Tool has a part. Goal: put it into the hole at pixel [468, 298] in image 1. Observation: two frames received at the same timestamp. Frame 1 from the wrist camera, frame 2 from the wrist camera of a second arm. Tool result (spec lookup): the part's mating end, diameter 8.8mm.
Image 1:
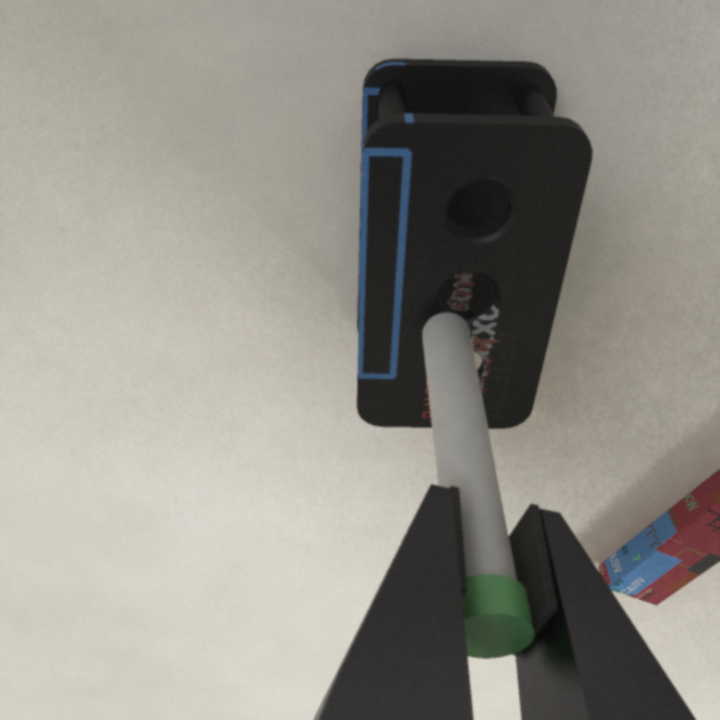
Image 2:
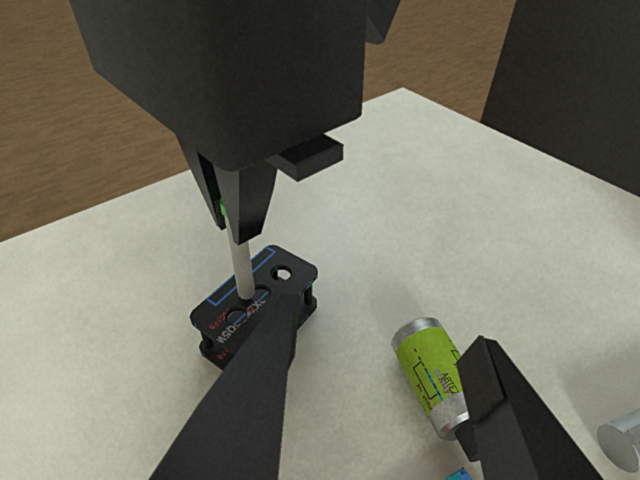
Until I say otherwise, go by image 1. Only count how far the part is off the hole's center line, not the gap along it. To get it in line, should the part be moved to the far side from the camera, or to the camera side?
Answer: To the camera side, 4.5 mm.
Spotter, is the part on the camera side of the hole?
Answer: No
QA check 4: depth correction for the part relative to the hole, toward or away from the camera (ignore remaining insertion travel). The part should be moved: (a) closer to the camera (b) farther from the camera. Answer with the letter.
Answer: a
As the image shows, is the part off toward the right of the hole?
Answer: No
